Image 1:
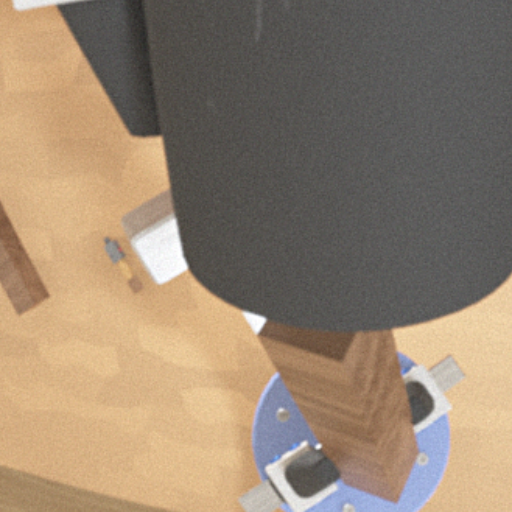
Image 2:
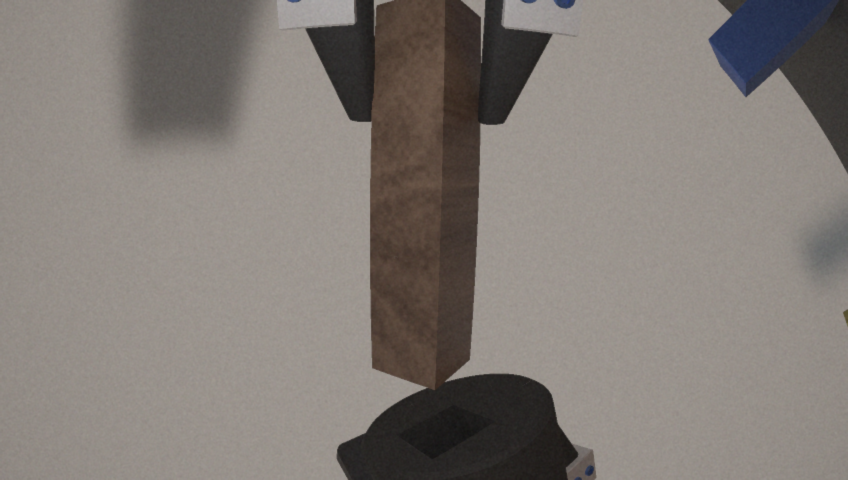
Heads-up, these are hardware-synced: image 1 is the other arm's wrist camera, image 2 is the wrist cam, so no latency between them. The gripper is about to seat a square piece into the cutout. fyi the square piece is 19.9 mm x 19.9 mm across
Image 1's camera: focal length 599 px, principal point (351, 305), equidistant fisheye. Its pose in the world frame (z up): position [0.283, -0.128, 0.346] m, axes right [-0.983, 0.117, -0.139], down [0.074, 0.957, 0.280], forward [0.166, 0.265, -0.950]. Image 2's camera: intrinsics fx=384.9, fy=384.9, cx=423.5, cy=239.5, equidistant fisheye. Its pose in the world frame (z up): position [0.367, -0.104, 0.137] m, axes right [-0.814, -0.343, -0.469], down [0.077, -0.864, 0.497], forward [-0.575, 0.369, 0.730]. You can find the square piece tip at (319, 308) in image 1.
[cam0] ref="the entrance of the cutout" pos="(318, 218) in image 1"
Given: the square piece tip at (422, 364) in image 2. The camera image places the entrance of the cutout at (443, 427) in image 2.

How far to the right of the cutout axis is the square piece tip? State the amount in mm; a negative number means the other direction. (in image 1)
-0.5

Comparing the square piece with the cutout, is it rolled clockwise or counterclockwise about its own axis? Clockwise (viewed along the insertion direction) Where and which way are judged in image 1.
Counterclockwise

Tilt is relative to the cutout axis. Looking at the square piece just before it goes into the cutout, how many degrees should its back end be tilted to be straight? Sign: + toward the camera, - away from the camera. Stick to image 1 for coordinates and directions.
+16°

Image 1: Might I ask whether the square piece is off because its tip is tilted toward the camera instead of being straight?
Yes

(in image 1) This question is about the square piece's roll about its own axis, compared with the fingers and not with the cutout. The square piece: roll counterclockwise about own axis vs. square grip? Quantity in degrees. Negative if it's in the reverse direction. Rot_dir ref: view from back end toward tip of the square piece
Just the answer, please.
-32
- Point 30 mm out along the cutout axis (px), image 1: (322, 340)
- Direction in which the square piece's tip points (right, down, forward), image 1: [-0.18, -0.58, -0.80]
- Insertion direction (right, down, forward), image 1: [0.00, -0.79, -0.61]
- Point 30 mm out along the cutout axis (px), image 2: (415, 335)
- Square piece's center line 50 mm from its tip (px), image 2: (426, 182)
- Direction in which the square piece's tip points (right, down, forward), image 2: [-0.02, 0.99, 0.17]
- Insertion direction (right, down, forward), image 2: [0.28, 0.96, 0.02]
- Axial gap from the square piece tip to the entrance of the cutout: 21.4 mm
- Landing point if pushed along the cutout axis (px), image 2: (442, 427)
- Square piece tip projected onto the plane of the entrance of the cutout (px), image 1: (315, 218)

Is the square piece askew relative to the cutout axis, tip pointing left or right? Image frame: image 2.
Left

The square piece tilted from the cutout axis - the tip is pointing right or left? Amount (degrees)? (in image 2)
Left, 16 degrees
